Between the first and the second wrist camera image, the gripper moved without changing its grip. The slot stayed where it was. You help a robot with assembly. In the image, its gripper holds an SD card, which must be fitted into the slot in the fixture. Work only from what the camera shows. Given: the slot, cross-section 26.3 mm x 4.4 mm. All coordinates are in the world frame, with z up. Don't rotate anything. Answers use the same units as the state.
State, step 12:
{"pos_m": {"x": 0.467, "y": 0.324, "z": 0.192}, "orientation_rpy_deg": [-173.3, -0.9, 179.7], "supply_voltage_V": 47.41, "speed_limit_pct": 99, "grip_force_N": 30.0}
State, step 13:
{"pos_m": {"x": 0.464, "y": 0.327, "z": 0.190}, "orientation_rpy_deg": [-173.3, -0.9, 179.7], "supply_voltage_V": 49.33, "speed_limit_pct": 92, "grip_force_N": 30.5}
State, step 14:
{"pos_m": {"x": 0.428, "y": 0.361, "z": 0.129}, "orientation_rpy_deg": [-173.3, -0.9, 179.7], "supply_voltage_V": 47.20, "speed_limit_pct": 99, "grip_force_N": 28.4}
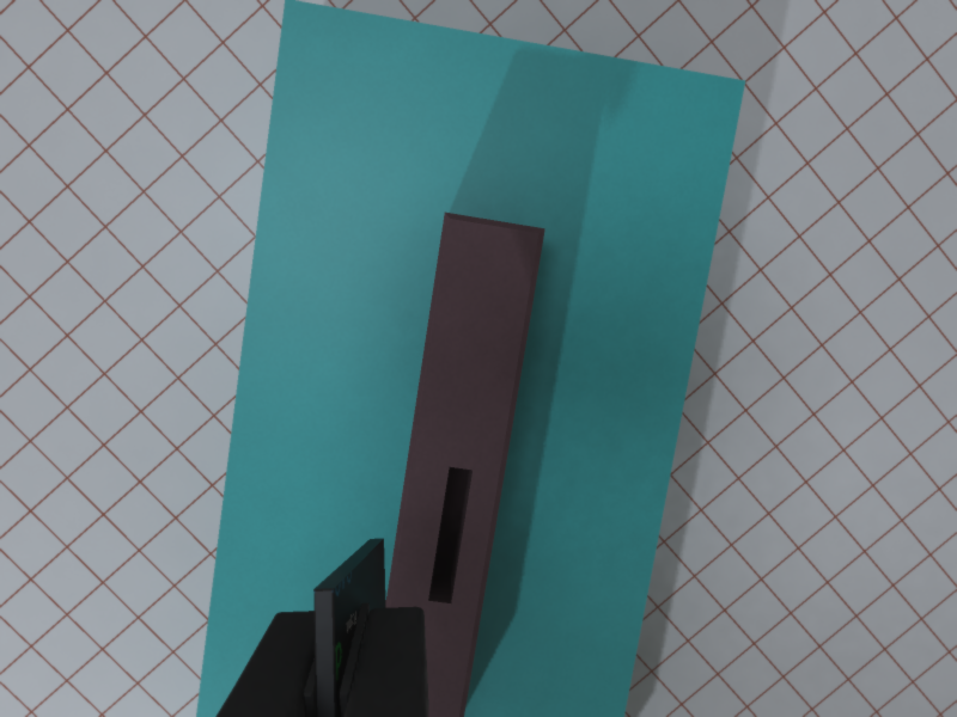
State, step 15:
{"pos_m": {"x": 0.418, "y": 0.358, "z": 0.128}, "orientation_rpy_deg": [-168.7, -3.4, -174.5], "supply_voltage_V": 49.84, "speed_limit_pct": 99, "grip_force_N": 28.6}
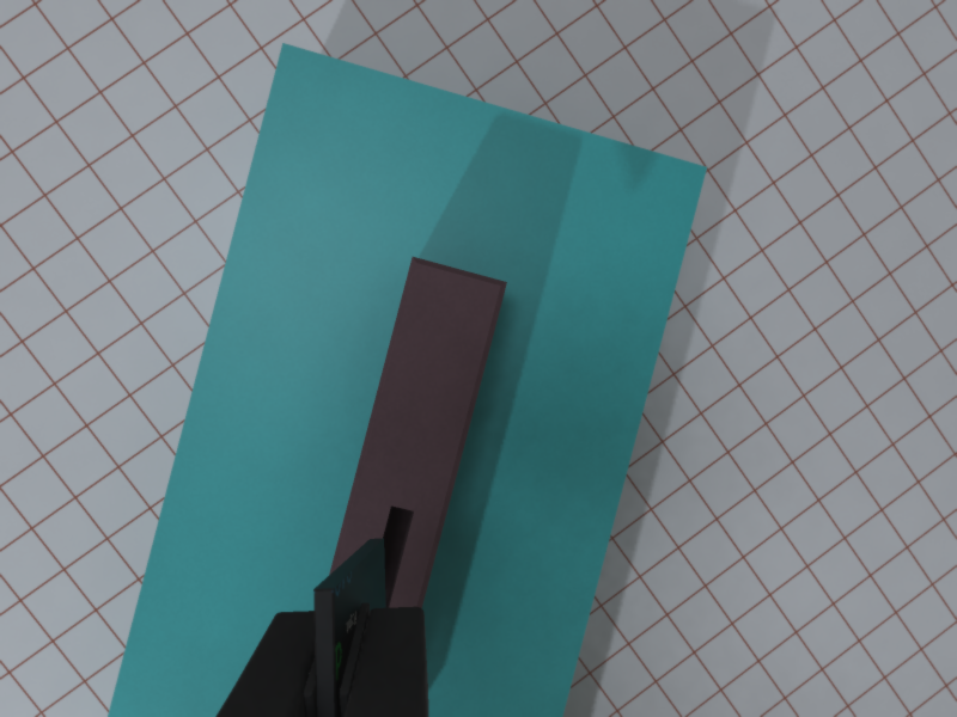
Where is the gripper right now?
{"x": 0.418, "y": 0.358, "z": 0.128}

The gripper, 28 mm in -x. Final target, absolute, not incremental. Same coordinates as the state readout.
{"x": 0.390, "y": 0.358, "z": 0.128}

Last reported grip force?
28.6 N
